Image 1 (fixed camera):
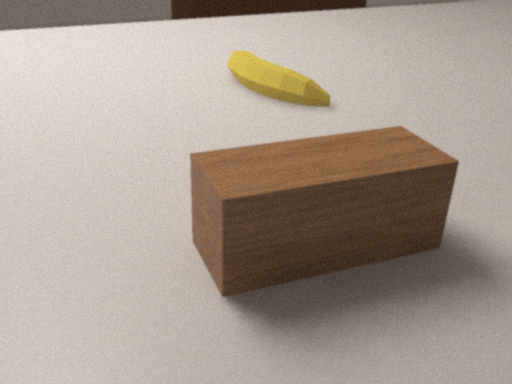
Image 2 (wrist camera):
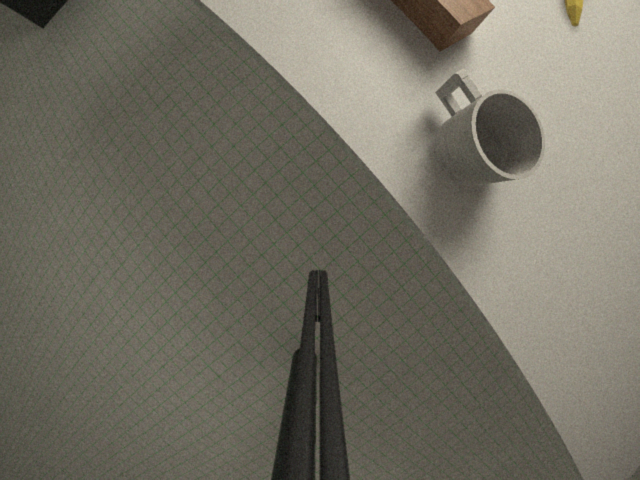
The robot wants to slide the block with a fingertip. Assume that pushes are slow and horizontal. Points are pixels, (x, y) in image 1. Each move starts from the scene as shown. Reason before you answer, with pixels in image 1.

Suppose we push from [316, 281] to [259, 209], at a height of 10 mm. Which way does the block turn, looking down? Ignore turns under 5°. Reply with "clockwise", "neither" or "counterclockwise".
Center of mass: [320, 202]
Looking along the push, its line passes 24 mm left of the center of mass.
Pushing on the left turns it clockwise.
Answer: clockwise

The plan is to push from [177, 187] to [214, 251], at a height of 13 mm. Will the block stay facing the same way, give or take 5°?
Center of mass: [320, 202]
Looking along the push, its line passes 66 mm right of the center of mass.
Pushing on the right turns it counterclockwise.
Answer: No

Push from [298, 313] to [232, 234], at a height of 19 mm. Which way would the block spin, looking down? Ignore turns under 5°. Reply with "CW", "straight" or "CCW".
Center of mass: [320, 202]
Looking along the push, its line passes 54 mm left of the center of mass.
Pushing on the left turns it clockwise.
Answer: CW

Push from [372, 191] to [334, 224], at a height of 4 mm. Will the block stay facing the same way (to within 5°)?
Center of mass: [320, 202]
The line of the push goes through the center of mass.
The fingertip meets that side 57° from head-on, so it slides along it, and the force ends up left of the center of mass.
That turns it clockwise.
Answer: No.

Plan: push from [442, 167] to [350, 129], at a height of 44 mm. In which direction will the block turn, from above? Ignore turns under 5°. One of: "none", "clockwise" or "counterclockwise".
Center of mass: [320, 202]
Looking along the push, its line passes 72 mm right of the center of mass.
Pushing on the right turns it counterclockwise.
Answer: counterclockwise

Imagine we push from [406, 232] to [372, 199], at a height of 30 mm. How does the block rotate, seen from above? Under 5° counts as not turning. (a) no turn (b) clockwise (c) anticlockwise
Center of mass: [320, 202]
Looking along the push, its line passes 30 mm right of the center of mass.
Pushing on the right turns it counterclockwise.
Answer: c

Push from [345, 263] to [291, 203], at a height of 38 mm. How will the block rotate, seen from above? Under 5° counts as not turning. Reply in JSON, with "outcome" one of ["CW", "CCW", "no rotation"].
Center of mass: [320, 202]
Looking along the push, its line passes 23 mm left of the center of mass.
Pushing on the left turns it clockwise.
Answer: {"outcome": "CW"}

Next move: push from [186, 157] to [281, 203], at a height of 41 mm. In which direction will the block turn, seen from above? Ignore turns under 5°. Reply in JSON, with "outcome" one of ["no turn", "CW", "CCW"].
Center of mass: [320, 202]
Looking along the push, its line passes 33 mm right of the center of mass.
Pushing on the right turns it counterclockwise.
Answer: {"outcome": "CCW"}
